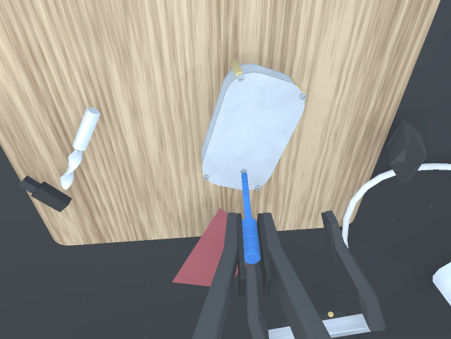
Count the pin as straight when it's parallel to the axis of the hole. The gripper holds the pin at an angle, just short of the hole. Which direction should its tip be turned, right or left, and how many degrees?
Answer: Left, 4.9 degrees
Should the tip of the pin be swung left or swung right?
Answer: It should be swung left.
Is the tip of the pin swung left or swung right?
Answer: It's swung right.
